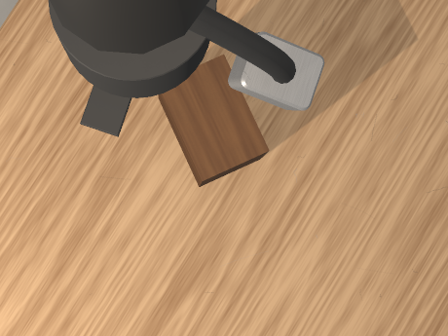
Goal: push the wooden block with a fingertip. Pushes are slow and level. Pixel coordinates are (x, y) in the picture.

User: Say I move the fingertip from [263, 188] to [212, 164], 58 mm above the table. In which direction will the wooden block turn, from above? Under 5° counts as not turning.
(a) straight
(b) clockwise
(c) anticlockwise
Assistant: b

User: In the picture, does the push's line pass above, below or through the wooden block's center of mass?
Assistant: Below it

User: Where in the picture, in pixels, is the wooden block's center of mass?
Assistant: [211, 123]

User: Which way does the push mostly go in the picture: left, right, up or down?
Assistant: left
